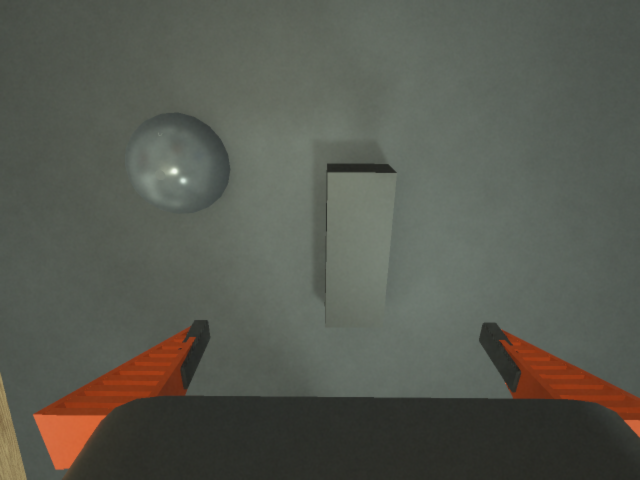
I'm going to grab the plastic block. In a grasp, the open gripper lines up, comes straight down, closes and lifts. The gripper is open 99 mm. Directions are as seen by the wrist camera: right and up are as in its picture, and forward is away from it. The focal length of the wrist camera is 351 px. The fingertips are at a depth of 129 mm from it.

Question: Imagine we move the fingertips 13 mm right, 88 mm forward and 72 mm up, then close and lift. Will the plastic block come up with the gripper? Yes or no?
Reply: Yes

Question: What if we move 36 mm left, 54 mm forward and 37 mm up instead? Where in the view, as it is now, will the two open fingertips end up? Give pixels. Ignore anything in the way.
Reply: [173, 232] and [363, 234]

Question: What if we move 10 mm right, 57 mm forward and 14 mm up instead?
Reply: [262, 274] and [450, 276]

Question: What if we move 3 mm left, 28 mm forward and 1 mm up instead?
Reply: [222, 311] and [444, 313]

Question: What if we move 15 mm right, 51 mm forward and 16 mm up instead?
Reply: [270, 272] and [463, 274]

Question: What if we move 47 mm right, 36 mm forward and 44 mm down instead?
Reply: [334, 403] and [544, 405]

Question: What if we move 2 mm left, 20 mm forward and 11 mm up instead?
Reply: [218, 290] and [452, 292]
